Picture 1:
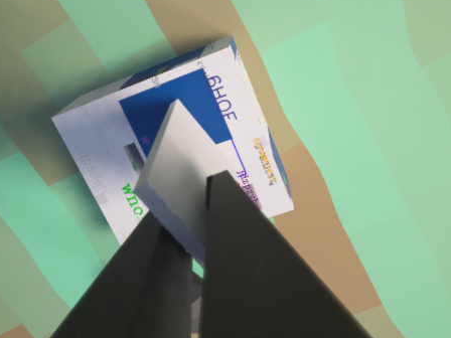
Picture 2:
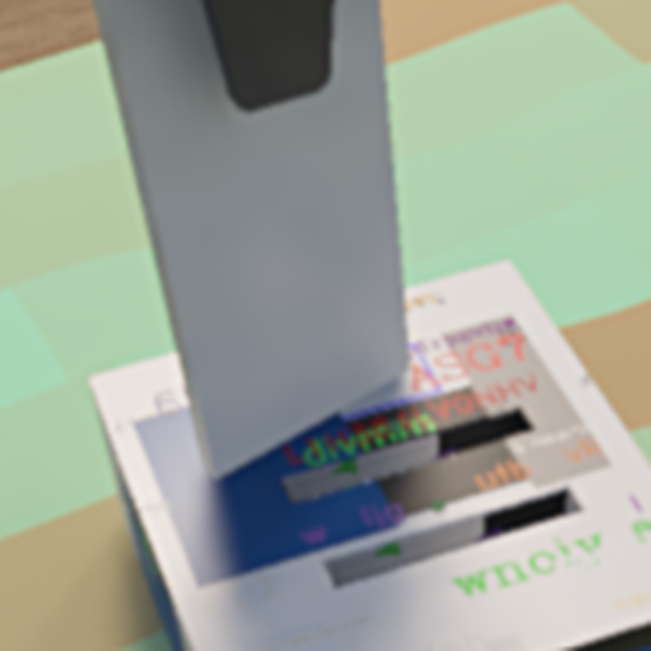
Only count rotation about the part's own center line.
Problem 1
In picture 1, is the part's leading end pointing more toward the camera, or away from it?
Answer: Away
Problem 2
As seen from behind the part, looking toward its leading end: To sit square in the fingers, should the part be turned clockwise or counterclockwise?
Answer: Clockwise
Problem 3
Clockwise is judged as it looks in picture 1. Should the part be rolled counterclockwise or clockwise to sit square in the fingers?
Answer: Clockwise
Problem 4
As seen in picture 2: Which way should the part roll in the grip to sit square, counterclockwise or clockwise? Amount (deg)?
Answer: Clockwise, 16.1°
